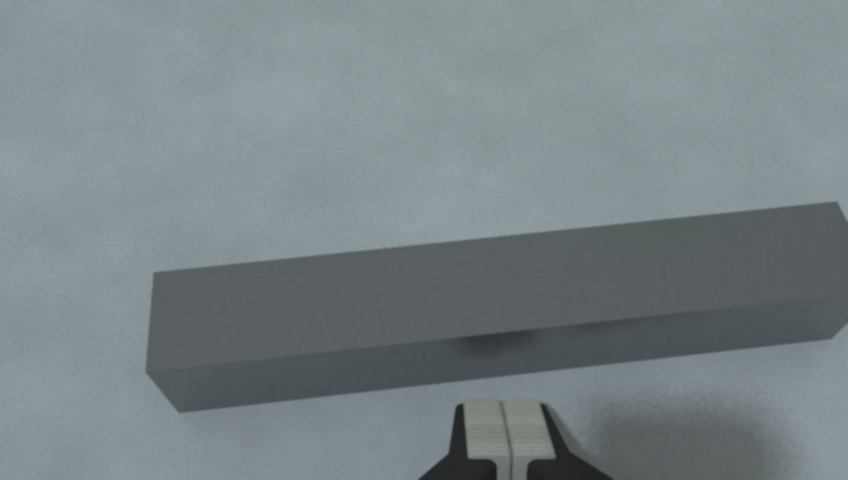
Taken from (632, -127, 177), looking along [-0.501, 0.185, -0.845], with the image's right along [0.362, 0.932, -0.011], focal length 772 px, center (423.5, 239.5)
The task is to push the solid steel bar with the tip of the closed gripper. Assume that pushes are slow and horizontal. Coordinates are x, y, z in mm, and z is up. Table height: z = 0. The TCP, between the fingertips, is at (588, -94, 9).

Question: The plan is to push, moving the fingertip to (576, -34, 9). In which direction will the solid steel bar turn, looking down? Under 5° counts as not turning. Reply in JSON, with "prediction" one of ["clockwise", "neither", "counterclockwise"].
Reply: {"prediction": "counterclockwise"}

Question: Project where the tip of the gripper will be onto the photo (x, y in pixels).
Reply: (705, 308)

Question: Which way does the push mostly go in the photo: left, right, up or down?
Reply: right

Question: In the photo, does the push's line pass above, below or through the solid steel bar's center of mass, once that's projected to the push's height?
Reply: Below it
